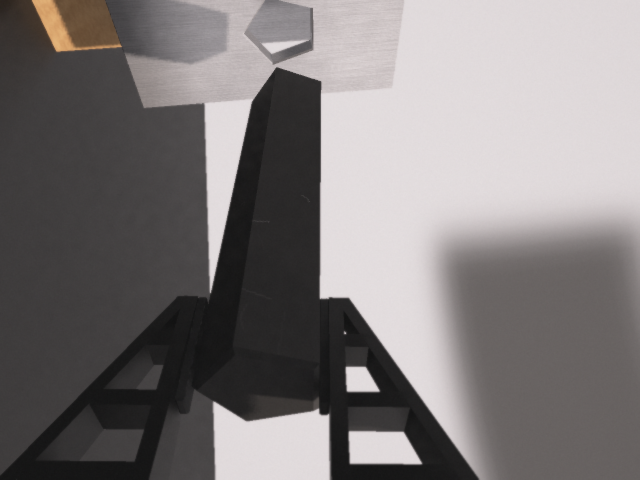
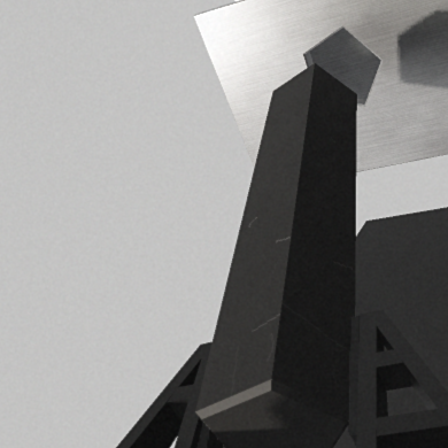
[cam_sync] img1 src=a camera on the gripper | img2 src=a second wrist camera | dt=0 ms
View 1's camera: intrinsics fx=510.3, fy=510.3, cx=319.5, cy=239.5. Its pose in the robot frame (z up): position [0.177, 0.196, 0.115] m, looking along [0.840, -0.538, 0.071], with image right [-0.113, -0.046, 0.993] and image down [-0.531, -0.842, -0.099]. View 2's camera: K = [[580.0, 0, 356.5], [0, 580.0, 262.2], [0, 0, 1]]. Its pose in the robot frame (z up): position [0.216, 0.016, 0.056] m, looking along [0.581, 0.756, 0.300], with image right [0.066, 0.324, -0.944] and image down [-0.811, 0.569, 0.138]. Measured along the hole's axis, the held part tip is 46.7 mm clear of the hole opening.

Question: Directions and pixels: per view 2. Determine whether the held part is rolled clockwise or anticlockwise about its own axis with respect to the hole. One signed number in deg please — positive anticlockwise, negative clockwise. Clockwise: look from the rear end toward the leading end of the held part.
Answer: -1
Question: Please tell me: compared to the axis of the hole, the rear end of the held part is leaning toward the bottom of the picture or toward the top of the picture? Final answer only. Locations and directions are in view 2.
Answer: Down
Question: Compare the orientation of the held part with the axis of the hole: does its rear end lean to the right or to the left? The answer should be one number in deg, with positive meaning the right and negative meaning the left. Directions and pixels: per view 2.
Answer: 10
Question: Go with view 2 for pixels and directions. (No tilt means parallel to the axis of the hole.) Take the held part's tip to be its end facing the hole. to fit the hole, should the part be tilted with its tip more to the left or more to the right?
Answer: right
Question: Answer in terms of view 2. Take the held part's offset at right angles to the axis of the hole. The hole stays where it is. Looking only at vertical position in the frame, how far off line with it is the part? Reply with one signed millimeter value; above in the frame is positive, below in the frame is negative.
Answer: +1 mm
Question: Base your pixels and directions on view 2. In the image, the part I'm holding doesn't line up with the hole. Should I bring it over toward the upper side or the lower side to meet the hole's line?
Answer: lower
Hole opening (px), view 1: (281, 31)
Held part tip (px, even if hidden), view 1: (290, 100)
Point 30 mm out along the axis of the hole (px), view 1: (287, 73)
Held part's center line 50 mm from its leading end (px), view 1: (282, 173)
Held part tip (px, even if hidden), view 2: (315, 103)
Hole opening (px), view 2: (342, 70)
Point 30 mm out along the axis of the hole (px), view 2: (326, 91)
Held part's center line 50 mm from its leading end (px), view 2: (305, 185)
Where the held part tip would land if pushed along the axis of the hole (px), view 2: (342, 68)
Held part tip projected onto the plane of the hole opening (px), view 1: (281, 33)
